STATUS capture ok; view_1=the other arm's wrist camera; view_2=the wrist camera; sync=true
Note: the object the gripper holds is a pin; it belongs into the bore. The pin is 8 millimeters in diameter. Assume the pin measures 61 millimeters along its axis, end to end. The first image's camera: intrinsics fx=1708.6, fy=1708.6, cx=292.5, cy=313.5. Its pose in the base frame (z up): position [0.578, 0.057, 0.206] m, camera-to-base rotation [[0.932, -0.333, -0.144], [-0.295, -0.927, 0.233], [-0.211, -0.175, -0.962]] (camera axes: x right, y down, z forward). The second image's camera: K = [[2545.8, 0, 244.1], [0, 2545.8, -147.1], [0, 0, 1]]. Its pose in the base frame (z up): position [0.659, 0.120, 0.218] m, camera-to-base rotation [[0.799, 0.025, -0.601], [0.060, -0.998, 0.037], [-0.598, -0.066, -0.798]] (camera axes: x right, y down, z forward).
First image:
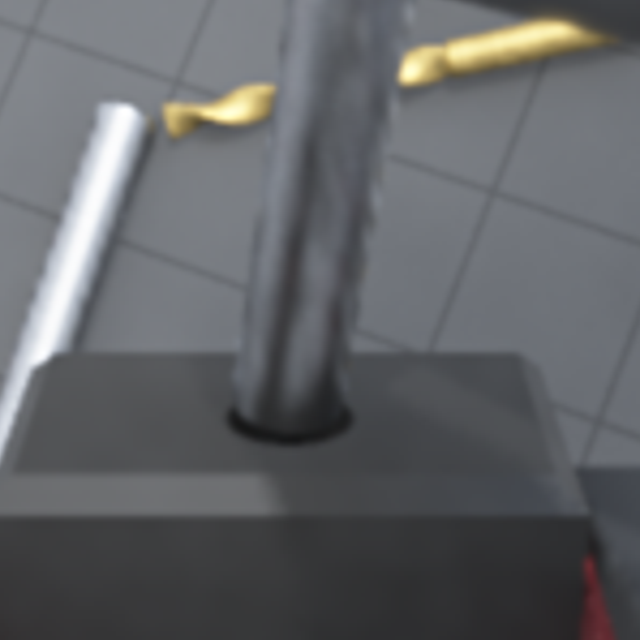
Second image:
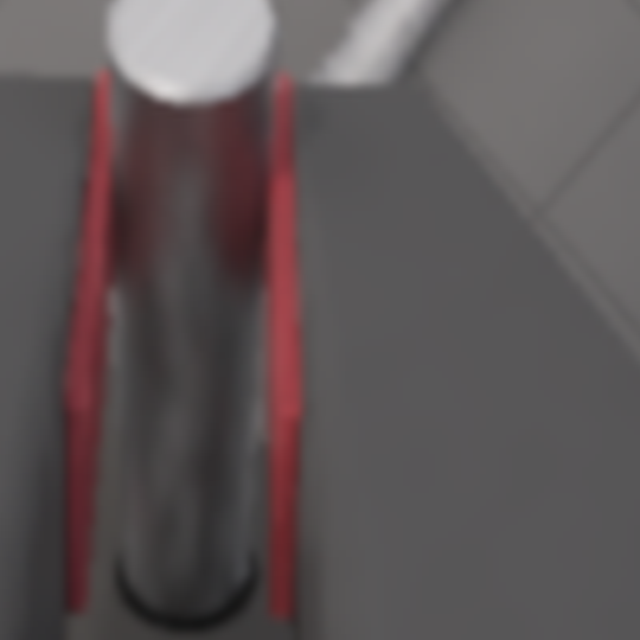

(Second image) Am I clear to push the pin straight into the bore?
Not yet. Swing the pin's back end 14.5° further from the camera, pivoting on its leading end. Then slide it straight in.
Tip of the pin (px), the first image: (286, 403)
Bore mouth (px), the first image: (290, 418)
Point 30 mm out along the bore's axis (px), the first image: (289, 8)
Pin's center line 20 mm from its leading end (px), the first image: (324, 165)
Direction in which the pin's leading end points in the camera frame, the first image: [-0.13, 0.82, 0.56]
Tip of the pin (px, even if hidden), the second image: (185, 559)
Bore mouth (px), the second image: (186, 573)
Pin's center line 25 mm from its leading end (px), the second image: (188, 382)
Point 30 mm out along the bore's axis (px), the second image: (193, 248)
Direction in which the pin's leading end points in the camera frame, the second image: [-0.02, 0.62, 0.78]
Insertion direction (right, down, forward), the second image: [-0.03, 0.80, 0.60]
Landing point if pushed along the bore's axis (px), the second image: (185, 568)
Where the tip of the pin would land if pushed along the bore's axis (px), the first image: (286, 416)
